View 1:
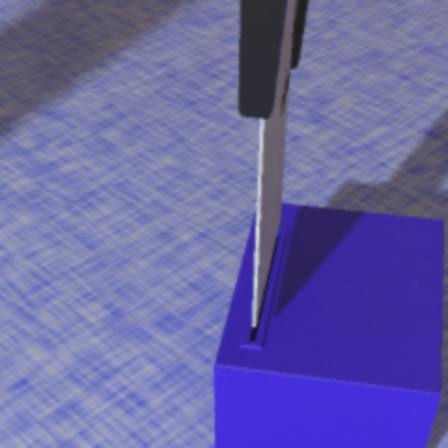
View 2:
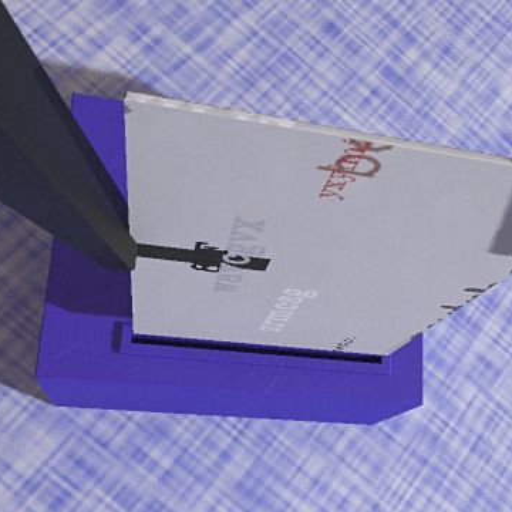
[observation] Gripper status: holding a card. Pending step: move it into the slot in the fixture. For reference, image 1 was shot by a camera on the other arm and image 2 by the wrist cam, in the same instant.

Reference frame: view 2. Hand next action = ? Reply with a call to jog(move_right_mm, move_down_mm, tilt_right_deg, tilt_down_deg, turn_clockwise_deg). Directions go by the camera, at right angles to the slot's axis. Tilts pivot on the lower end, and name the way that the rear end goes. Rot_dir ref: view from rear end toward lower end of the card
jog(0.0, 0.3, 0, 0, 0)
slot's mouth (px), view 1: (265, 282)
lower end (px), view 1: (267, 269)
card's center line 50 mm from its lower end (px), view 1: (275, 116)
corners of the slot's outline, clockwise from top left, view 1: (274, 230), (280, 231), (255, 340), (249, 340)
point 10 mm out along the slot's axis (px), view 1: (267, 256)
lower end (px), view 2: (266, 343)
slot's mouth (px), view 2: (262, 349)
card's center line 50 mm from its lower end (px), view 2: (323, 264)
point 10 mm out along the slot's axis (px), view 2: (270, 338)
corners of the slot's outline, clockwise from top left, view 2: (133, 334), (380, 355), (380, 363), (133, 343)
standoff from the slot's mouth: 5 mm
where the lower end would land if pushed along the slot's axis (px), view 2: (262, 348)
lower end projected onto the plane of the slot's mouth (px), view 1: (266, 282)
